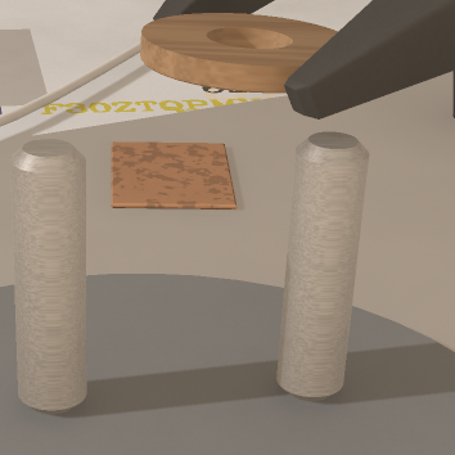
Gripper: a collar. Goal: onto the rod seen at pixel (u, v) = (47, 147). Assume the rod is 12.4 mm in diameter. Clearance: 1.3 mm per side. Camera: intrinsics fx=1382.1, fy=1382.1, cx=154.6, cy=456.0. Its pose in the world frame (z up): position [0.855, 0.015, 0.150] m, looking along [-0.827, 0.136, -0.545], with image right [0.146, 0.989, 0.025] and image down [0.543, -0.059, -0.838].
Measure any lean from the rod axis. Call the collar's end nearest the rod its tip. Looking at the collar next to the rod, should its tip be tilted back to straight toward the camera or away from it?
Its tip should be tilted back away from the camera.

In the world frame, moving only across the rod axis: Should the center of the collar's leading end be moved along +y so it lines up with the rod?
no

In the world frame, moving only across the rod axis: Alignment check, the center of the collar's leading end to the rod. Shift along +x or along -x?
+x
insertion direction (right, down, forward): [-0.02, 0.84, 0.55]
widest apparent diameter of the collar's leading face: 214 px
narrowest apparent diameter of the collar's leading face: 54 px
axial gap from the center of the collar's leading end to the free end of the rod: 8 mm

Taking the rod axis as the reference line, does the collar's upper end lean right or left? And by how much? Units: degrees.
2 deg right

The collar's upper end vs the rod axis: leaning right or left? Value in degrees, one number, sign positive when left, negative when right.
-2
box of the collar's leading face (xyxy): [140, 37, 353, 93]
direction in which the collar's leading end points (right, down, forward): [-0.06, 0.86, 0.50]

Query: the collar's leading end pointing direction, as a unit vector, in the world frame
[0.05, -0.04, -1.00]

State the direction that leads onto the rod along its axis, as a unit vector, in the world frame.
[0.00, 0.00, -1.00]

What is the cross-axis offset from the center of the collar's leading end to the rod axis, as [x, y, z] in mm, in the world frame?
[16.7, -36.3, 0.0]

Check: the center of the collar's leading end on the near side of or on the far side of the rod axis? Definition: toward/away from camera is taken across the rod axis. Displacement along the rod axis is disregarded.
far side

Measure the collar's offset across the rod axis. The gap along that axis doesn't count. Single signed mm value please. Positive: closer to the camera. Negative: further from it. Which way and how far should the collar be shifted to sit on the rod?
22
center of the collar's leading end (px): [247, 63]
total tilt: 4 deg
